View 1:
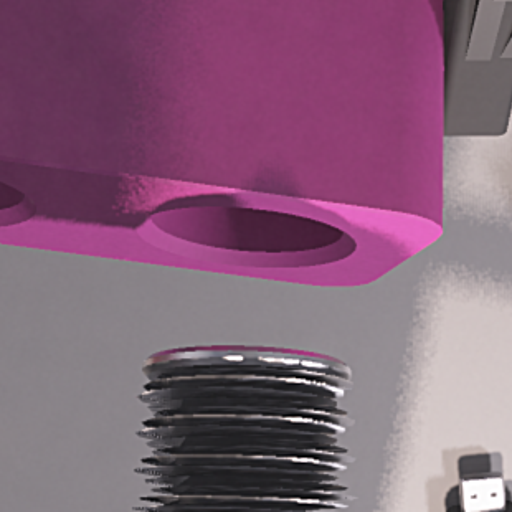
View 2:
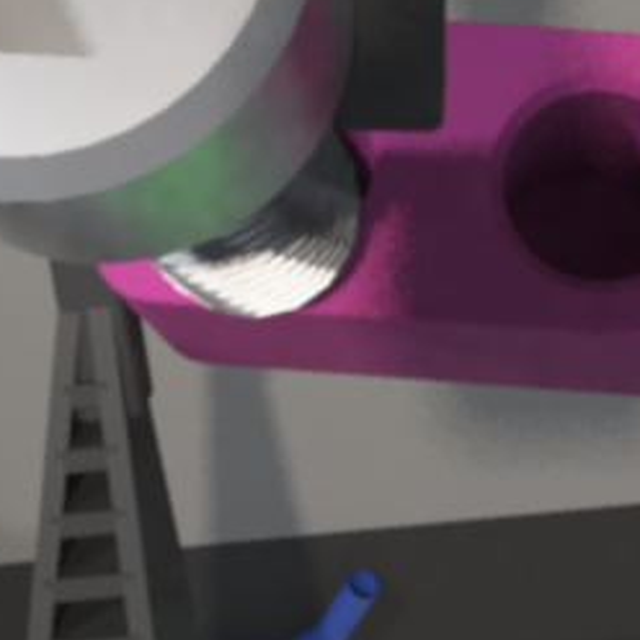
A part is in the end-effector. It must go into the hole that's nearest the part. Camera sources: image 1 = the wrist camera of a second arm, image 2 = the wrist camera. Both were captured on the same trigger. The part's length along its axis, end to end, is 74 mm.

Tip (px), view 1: [246, 363]
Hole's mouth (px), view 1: [245, 239]
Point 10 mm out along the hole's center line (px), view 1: [238, 335]
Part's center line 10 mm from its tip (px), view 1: [244, 477]
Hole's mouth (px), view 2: [275, 158]
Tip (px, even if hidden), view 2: [258, 215]
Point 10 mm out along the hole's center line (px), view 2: [264, 131]
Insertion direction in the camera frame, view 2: [0.01, 0.33, 0.94]
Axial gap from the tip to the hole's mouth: 14.2 mm
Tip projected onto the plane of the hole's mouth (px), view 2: [274, 247]
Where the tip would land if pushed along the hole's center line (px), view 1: [256, 215]

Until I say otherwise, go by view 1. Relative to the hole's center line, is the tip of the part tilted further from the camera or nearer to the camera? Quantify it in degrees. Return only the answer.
0°

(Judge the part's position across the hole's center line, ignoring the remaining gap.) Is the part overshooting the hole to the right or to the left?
right

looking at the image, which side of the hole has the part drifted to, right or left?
right

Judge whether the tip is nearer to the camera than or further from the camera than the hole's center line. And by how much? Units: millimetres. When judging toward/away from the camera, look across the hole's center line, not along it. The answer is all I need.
9.3 mm nearer

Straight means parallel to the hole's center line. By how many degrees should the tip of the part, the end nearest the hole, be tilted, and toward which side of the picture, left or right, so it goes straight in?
3° to the right

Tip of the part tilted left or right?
Left
